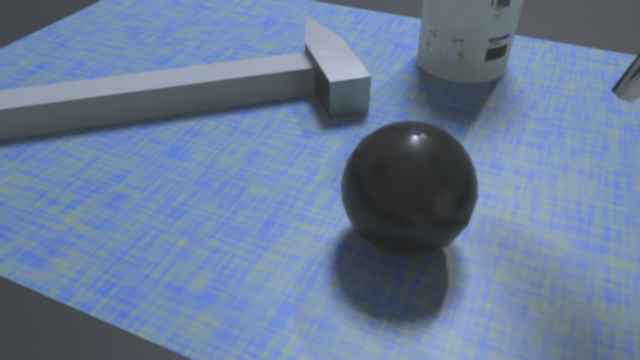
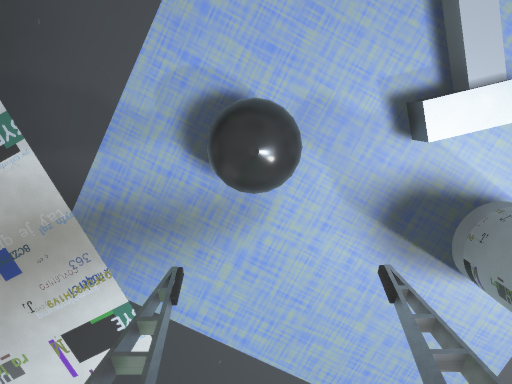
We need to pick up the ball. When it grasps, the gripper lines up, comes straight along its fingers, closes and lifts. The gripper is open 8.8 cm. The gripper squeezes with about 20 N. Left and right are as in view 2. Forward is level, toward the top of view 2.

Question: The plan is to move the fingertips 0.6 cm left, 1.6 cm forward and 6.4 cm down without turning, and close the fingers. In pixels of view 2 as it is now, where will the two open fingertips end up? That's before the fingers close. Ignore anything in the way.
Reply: (192, 204) and (336, 202)

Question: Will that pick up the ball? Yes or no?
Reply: No
